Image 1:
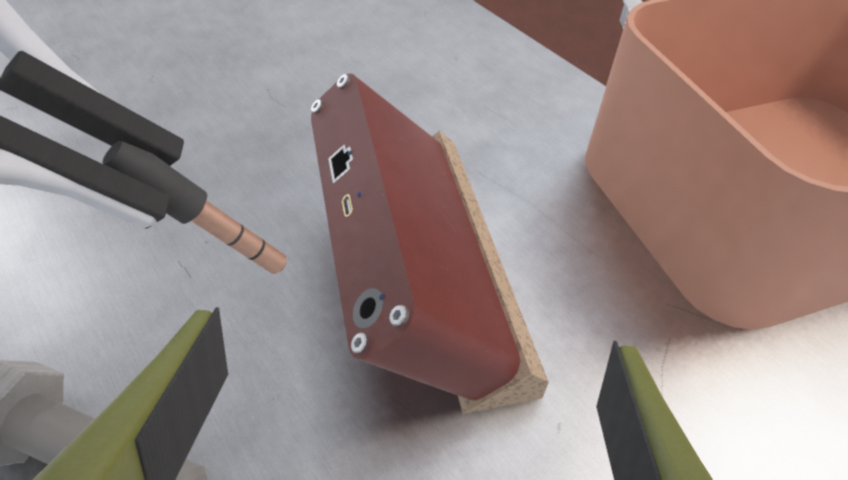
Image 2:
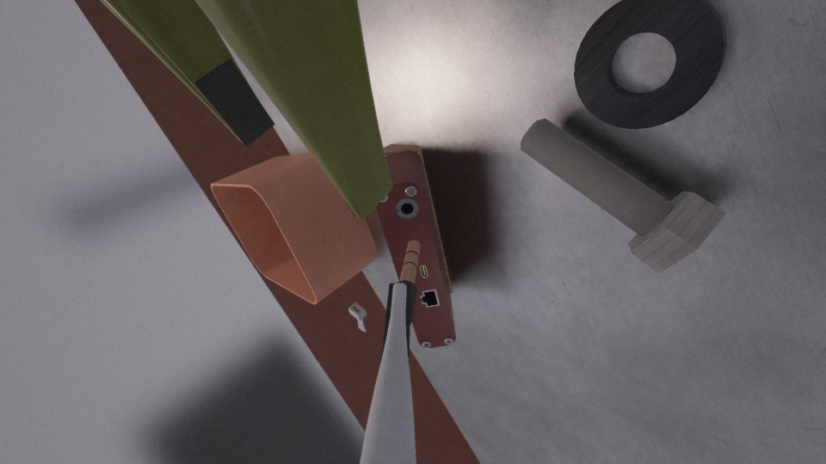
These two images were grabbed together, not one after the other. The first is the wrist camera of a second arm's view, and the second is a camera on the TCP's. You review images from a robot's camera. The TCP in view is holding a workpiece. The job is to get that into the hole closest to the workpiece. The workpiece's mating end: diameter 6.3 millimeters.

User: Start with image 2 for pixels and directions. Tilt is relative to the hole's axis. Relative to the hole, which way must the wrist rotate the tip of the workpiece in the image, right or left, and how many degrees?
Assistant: Left, 6 degrees
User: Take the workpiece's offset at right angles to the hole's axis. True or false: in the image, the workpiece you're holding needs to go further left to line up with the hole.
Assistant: True
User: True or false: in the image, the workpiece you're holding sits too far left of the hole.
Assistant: False
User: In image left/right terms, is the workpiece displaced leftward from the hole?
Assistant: No
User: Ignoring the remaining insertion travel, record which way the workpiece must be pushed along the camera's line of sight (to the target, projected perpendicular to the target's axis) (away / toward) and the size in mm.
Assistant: Toward, 3.9 mm
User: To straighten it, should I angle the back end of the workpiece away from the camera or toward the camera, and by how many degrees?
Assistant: Toward the camera, 5 degrees
